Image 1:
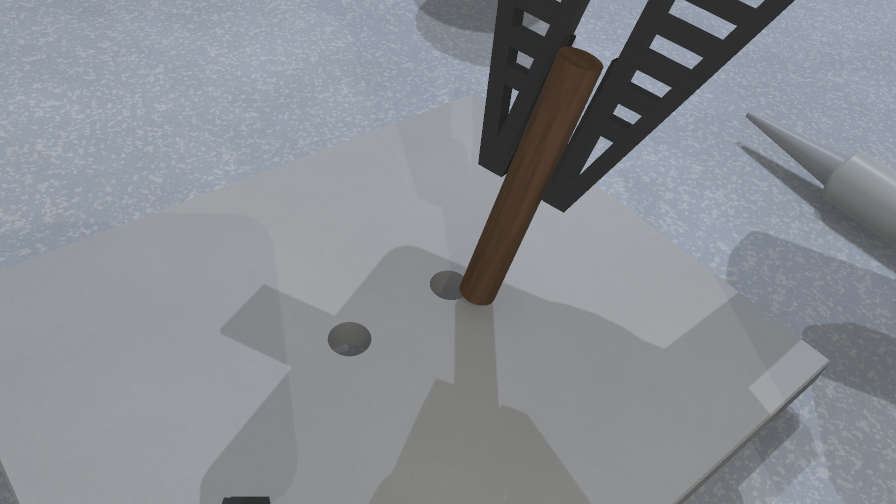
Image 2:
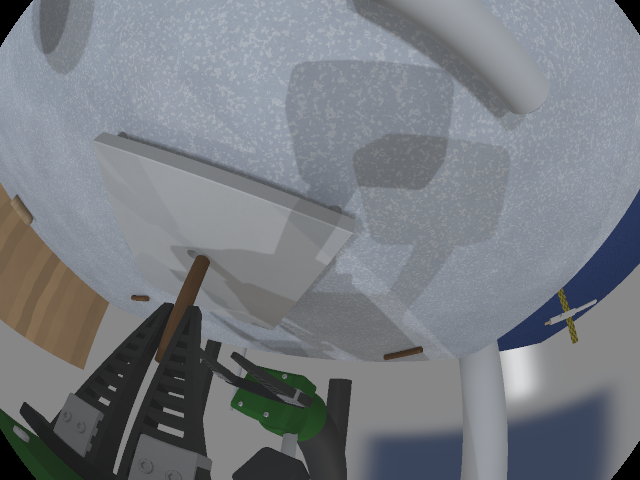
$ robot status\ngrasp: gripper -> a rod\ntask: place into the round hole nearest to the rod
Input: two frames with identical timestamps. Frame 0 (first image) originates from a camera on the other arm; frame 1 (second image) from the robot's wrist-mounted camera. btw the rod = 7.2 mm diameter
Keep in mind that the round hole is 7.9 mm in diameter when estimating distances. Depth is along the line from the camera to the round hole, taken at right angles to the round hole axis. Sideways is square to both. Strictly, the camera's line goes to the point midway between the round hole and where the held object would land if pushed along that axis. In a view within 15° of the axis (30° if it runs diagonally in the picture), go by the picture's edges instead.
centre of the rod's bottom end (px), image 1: (477, 291)
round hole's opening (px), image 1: (449, 285)
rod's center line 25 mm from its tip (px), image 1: (522, 190)
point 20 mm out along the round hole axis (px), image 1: (461, 209)
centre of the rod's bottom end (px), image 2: (202, 260)
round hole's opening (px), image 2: (194, 255)
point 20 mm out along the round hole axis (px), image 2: (177, 291)
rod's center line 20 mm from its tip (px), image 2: (187, 295)
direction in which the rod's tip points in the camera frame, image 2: [-0.01, -0.65, 0.76]
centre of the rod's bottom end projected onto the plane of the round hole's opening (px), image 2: (204, 257)
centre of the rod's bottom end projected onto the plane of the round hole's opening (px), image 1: (475, 298)
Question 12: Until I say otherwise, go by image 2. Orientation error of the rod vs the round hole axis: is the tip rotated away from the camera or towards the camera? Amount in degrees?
11 degrees away
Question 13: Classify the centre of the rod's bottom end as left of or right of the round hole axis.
right
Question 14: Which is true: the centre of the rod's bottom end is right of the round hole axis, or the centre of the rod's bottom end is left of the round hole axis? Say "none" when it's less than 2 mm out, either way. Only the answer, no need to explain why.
right
